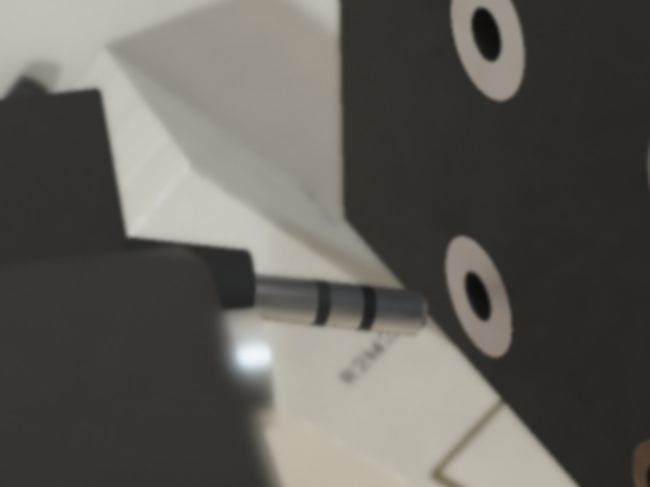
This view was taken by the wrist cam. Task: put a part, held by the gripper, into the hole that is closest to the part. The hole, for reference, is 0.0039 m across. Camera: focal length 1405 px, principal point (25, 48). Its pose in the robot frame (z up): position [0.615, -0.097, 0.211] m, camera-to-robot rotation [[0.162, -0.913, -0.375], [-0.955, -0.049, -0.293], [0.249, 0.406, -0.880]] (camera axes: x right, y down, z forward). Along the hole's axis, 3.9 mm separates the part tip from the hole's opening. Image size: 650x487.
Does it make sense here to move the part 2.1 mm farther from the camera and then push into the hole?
No. That move goes the wrong way. Tilt the part's rear end 20 deg down in the image, pivoting on its tip. Shift the part 2.1 mm closer to the camera. Then push it straight in.

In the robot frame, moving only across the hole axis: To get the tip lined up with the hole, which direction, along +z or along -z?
+z

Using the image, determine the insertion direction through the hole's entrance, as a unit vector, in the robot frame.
[0.28, -0.96, 0.00]

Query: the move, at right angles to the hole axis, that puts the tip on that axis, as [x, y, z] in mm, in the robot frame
[1.5, 0.4, 1.5]

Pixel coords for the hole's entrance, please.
(478, 296)

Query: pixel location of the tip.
(421, 313)

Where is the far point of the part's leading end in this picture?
(415, 315)

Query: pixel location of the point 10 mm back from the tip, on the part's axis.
(294, 300)

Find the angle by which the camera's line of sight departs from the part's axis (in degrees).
68

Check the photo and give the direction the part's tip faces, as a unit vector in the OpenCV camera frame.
[0.99, 0.12, 0.09]

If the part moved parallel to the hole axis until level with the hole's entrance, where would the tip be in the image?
(467, 301)
